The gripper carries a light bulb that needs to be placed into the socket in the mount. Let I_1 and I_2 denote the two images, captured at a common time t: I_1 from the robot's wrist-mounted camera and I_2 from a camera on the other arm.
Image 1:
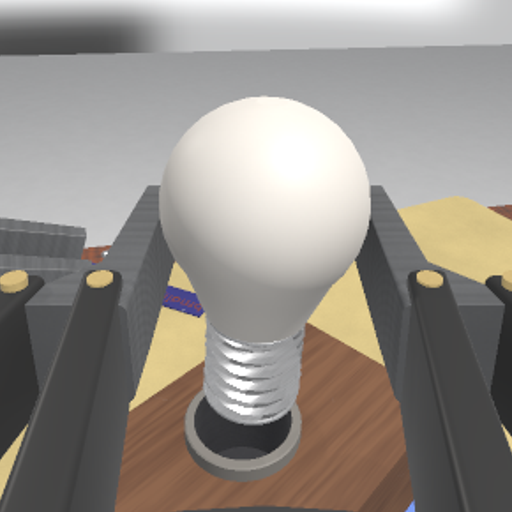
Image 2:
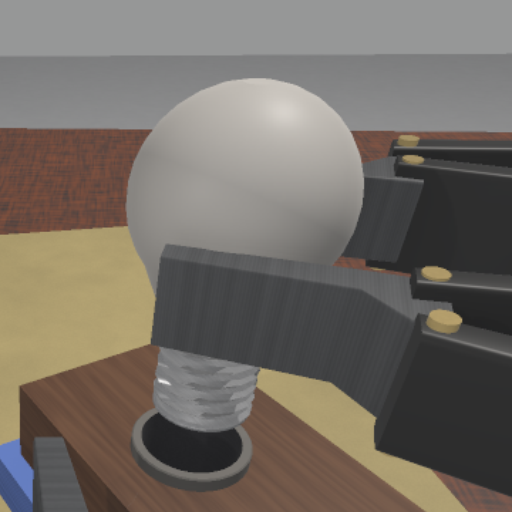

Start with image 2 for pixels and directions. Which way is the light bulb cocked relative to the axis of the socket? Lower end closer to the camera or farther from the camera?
closer
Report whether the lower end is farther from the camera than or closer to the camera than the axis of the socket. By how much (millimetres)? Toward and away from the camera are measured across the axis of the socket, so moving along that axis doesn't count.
farther, 1.9 mm
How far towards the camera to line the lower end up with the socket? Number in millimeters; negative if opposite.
1.9
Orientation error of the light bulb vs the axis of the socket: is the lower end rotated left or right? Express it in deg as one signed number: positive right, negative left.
0
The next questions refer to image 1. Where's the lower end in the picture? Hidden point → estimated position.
(250, 389)
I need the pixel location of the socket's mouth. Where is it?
(243, 417)
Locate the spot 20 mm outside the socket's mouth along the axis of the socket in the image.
(244, 358)
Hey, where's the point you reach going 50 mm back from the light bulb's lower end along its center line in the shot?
(263, 223)
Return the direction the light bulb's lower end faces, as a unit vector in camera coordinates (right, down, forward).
[-0.07, 0.94, 0.34]
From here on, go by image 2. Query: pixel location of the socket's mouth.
(191, 438)
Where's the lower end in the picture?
(199, 404)
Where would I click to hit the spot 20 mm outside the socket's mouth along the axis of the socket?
(201, 379)
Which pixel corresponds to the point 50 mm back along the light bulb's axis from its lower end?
(233, 225)
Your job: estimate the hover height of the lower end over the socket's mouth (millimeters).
10.5 mm
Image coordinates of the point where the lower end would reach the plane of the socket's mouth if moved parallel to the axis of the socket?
(194, 434)
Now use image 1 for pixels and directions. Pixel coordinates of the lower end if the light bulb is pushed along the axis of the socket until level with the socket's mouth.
(250, 419)
